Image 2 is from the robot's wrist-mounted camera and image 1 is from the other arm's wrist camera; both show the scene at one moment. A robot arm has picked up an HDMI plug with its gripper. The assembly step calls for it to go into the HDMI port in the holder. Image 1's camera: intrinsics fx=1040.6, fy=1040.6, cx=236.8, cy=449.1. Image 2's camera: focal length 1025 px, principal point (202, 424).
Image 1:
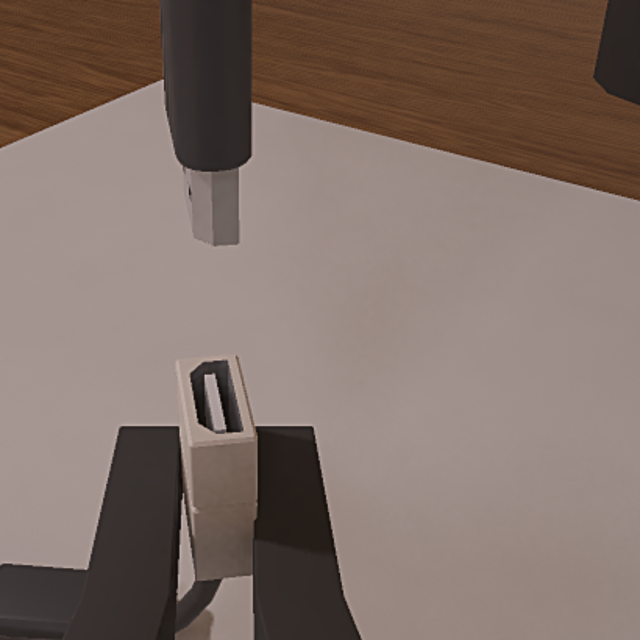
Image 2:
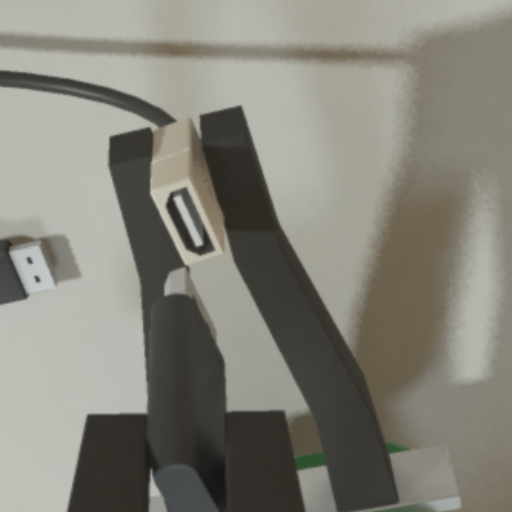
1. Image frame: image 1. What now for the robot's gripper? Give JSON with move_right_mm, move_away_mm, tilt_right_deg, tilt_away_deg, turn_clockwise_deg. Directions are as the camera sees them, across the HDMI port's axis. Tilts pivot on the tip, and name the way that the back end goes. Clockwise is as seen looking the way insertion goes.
{"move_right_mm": 0.0, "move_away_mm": 0.0, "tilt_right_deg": 0, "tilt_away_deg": 0, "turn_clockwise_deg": 0}
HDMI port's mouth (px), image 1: (214, 396)
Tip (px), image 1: (209, 215)
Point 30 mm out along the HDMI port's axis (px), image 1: (208, 164)
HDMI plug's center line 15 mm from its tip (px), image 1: (205, 75)
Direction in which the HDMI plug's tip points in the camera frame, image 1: [0.01, 0.76, 0.65]
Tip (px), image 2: (188, 302)
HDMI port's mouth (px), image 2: (188, 223)
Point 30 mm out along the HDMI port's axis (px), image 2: (188, 323)
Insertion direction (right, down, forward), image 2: [-0.01, -0.69, 0.73]
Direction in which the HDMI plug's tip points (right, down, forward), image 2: [-0.01, -0.69, 0.73]
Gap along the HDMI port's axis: 24.3 mm
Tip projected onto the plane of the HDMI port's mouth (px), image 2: (188, 223)
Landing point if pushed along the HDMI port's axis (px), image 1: (214, 396)
